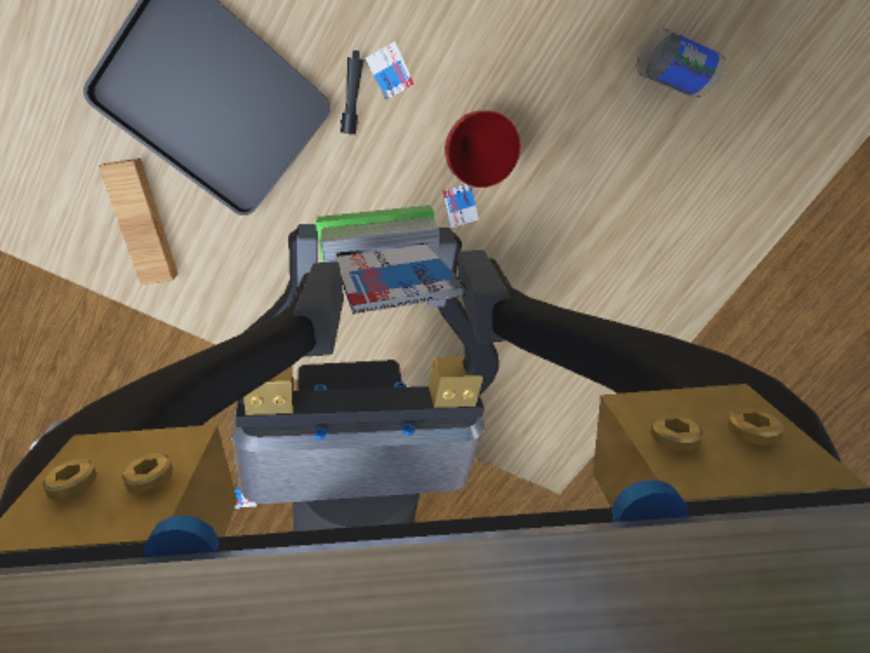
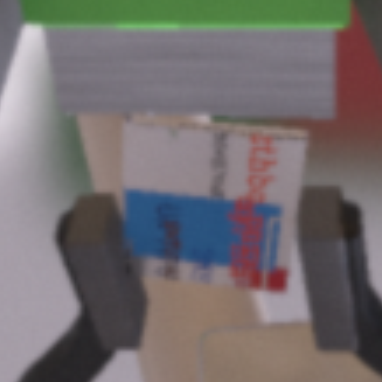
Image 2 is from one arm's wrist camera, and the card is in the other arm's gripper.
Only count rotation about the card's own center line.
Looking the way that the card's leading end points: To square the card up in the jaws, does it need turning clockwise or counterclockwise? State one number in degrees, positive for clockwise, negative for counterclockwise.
0.0
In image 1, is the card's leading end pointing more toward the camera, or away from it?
Away
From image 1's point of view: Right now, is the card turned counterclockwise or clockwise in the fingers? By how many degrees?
0.0°
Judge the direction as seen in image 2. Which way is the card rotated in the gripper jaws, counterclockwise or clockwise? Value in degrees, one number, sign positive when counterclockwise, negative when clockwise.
0.0
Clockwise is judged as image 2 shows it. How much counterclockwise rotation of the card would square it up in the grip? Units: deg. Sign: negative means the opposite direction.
0.0
